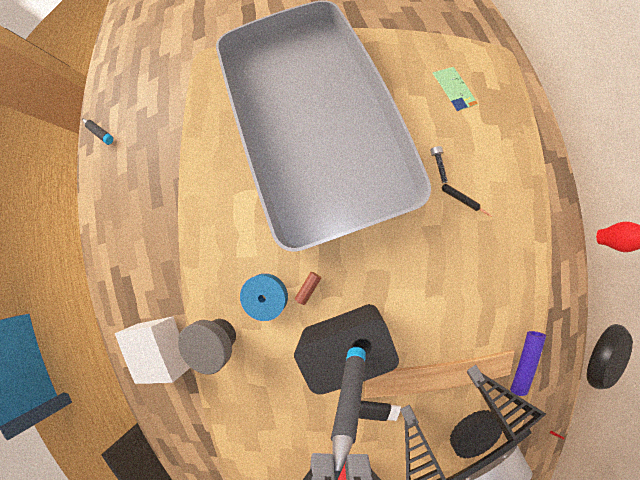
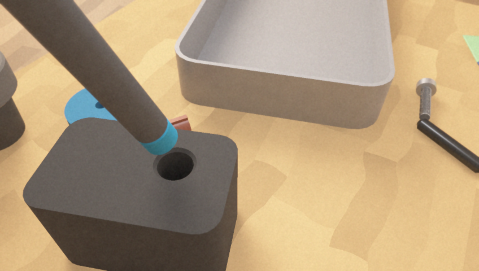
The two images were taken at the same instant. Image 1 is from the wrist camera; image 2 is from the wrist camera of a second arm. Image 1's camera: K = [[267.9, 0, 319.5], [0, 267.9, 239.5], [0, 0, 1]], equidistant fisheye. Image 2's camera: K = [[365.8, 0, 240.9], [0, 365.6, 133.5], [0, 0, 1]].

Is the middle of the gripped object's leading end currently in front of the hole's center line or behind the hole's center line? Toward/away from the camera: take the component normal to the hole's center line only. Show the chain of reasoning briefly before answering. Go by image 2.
Image 2: leading end at [162, 141], hole at [174, 163]
Image 1: leading end at [356, 353], hole at [362, 348]
Let g be the gap along the axis, d the offset away from image 2's camera, and s the offset to the right in image 2
s ≈ -2.5 mm
In image 2 it looks 8.6 mm out along the axis: 0.64 g + 0.77 d + 0.01 s = 8.6
In image 1 it looks 2.2 mm out along the axis: 0.41 g - 0.74 d - 0.53 s = 2.2
Solving: g = 8.9 mm, d = 3.8 mm
Final answer: behind
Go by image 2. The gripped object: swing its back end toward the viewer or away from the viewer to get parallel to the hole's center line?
away
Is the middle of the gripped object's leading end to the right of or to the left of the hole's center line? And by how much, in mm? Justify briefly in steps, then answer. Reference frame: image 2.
Leading end at [162, 141], hole at [174, 163]
Gap along the axis ≈ 8.9 mm
Pushed straight in, it lands at [166, 157]
Its miss has a component of 7.0 px to the left
Scale that way ≈ 2.79 px/mm
Offset = 7.0 / 2.79 = 2.5 mm
Final answer: left, 2.5 mm
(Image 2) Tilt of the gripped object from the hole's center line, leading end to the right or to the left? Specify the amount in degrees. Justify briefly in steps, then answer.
Leading end at [162, 141]
50 mm back along its center line: [70, 37]
If it were straight, that would be at [134, 7]
The difference has a component of 68.1 px to the left
At about 4.26 px/mm, that's 68.1 / 4.26 = 16.0 mm
Its back end leans asin(16.0 / 50) = 19° that way, so its leading end points to the right
Final answer: right, 19°
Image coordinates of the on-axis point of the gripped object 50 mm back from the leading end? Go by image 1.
[347, 413]
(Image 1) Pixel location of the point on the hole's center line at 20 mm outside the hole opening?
[364, 361]
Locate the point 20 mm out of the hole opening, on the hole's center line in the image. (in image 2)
[167, 124]
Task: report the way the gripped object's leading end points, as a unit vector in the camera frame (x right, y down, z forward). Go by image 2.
[0.27, 0.51, 0.82]
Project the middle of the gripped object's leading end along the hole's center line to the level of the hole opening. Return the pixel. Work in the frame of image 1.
[355, 347]
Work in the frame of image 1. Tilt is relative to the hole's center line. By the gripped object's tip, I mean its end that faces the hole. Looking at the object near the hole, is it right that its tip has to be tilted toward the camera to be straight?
No
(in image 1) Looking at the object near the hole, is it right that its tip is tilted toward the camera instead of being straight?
Yes
